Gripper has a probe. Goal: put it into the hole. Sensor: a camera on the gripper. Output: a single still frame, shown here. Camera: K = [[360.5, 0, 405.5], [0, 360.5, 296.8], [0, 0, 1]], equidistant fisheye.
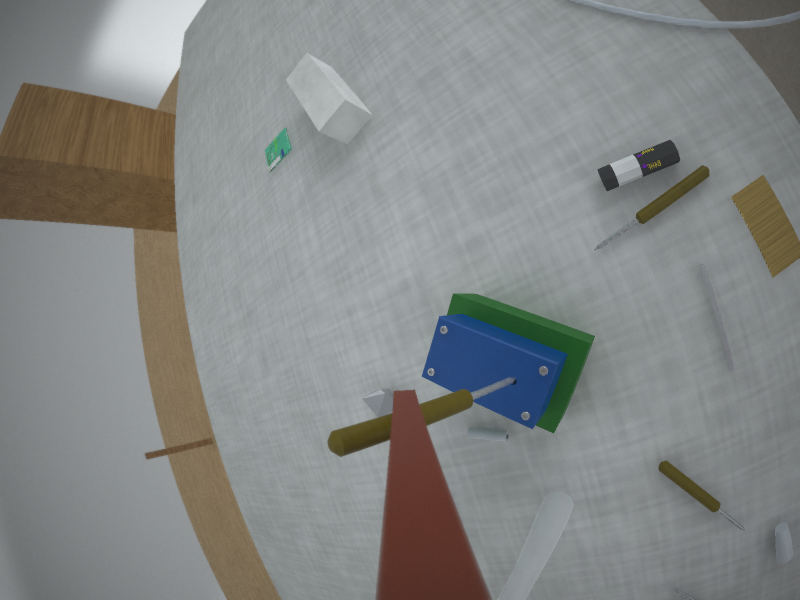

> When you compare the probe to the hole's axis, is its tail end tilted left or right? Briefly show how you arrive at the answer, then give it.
Tip at (516, 378)
50 mm back along its center line: (436, 409)
If it were straight, that would be at (470, 409)
The difference has a component of 36.9 px left
At about 2.73 px/mm, that's 36.9 / 2.73 = 13.5 mm
Its tail end leans asin(13.5 / 50) = 16° that way, so its tip points right
Final answer: left
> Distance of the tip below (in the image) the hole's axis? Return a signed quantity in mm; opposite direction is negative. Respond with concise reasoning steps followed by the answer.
Tip at (516, 378), hole at (512, 381)
Gap along the axis ≈ 9.0 mm
Pushed straight in, it lands at (521, 374)
Its miss has a component of 8.0 px up in the image
Scale that way ≈ 2.07 px/mm
Offset = 8.0 / 2.07 = 3.9 mm
Final answer: -3.9
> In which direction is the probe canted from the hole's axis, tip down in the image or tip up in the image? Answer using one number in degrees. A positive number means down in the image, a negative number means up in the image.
-3
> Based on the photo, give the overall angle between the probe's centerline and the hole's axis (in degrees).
16
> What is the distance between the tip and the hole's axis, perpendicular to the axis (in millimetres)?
5.6
